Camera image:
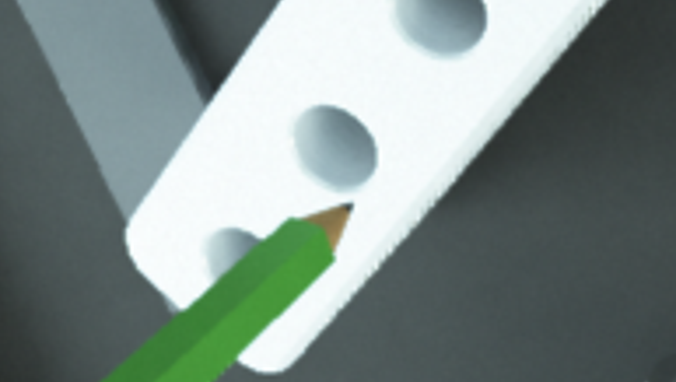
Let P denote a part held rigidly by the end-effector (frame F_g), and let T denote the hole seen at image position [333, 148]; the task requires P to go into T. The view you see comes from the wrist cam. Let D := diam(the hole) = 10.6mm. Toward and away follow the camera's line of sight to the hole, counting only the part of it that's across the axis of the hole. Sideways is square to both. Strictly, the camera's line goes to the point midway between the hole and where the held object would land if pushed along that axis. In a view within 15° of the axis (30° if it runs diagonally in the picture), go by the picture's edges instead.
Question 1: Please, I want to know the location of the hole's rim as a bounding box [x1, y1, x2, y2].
[291, 106, 376, 190]
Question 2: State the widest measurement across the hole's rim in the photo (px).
96 px
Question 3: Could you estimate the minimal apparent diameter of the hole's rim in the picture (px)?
72 px
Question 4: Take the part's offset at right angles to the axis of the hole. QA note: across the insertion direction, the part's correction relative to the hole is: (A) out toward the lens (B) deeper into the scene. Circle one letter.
B
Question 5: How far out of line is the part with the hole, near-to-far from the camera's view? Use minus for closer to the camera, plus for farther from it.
-11 mm
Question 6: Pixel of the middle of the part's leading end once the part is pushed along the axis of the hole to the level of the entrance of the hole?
(424, 129)
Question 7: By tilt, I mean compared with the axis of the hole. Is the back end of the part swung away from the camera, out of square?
No
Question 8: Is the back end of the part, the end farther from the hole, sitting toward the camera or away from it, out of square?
Toward the camera
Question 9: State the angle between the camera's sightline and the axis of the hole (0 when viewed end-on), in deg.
38 deg
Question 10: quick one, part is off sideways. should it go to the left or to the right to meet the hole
to the left
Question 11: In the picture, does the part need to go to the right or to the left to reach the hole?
It needs to go to the left.
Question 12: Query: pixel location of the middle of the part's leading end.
(352, 203)
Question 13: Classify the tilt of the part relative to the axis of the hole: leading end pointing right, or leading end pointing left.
Right
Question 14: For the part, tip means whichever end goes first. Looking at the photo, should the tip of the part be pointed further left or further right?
It should be pointed further left.
